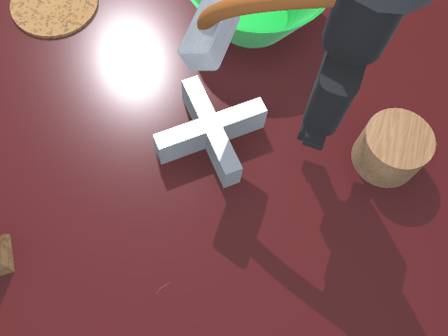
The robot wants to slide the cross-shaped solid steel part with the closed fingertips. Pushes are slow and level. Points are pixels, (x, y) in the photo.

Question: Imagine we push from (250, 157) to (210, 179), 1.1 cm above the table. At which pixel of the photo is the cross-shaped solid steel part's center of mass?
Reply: (210, 130)

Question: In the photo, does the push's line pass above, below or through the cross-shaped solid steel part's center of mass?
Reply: Below it

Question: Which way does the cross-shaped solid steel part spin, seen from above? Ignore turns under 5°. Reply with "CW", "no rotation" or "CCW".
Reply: CW
